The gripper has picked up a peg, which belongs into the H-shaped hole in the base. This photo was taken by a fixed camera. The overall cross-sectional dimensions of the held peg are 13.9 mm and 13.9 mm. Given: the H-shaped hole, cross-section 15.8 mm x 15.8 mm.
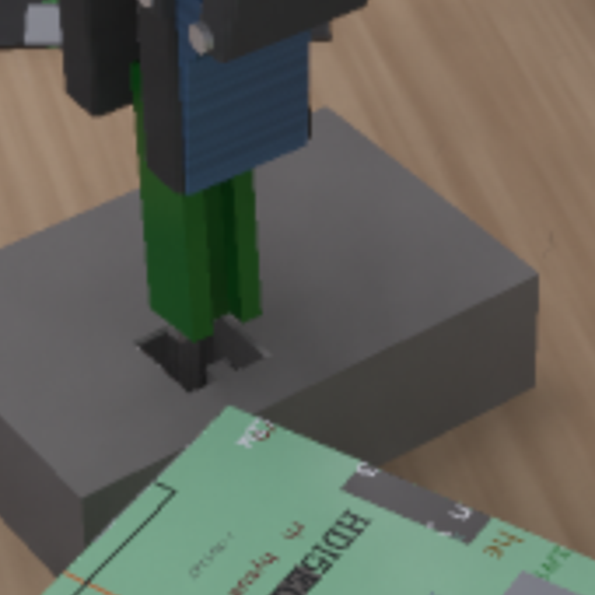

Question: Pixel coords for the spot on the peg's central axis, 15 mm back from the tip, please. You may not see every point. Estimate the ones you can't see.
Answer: (200, 238)

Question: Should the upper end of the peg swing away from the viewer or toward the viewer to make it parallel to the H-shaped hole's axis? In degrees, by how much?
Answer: 9 degrees toward

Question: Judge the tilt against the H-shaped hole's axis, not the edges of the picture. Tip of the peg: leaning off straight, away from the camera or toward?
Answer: Toward

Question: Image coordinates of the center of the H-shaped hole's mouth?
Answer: (201, 348)

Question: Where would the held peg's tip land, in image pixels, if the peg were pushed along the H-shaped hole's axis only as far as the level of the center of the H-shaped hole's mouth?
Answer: (207, 352)

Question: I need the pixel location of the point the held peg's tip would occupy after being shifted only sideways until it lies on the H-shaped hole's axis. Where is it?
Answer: (200, 311)

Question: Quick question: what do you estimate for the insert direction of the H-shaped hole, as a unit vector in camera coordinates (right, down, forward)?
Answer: [0.01, 0.80, 0.60]

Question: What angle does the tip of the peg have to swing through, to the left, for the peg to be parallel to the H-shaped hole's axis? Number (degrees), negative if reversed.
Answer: +1

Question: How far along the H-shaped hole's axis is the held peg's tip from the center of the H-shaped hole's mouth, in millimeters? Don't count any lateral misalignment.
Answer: 8.3 mm

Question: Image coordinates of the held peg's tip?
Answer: (205, 315)

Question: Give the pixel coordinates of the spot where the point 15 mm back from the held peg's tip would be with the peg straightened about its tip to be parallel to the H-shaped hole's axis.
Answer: (202, 246)

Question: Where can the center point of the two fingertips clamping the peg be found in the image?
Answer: (186, 115)

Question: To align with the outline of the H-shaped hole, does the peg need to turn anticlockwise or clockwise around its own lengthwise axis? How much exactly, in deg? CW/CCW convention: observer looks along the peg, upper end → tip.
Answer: 1 degree anticlockwise

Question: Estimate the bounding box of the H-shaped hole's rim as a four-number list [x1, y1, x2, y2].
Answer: [143, 309, 260, 387]

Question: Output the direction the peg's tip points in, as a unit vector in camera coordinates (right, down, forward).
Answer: [0.04, 0.88, 0.48]

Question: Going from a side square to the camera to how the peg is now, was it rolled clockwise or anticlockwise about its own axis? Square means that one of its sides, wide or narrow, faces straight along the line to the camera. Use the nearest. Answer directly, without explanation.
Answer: anticlockwise
